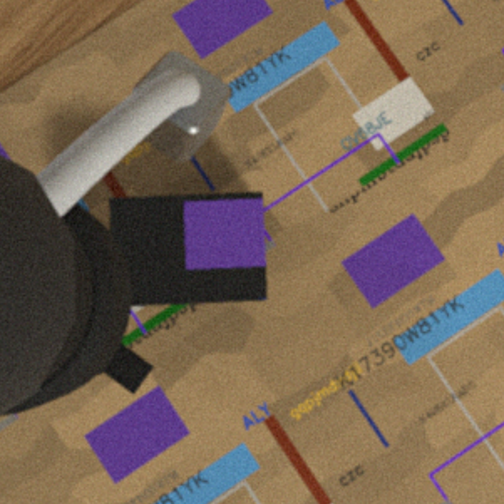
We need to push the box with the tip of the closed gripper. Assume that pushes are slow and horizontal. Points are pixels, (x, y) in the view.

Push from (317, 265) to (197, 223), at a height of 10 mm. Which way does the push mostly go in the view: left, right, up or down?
left

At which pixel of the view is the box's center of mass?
(190, 251)

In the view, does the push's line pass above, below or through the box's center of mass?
Above it

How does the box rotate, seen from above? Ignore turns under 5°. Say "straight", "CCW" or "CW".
CCW
